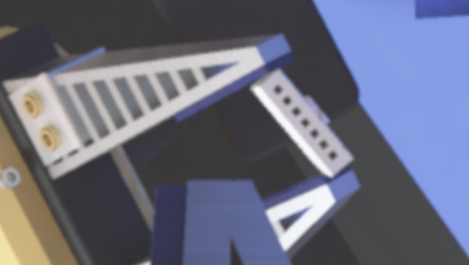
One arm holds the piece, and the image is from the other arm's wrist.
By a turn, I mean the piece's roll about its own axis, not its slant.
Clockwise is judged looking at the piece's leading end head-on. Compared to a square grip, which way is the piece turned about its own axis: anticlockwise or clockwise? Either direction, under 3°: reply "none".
Anticlockwise

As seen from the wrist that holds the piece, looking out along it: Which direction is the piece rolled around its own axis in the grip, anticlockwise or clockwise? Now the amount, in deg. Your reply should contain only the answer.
13° clockwise

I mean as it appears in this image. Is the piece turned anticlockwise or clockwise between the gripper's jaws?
Anticlockwise

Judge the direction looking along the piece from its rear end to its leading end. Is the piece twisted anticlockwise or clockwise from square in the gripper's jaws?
Clockwise
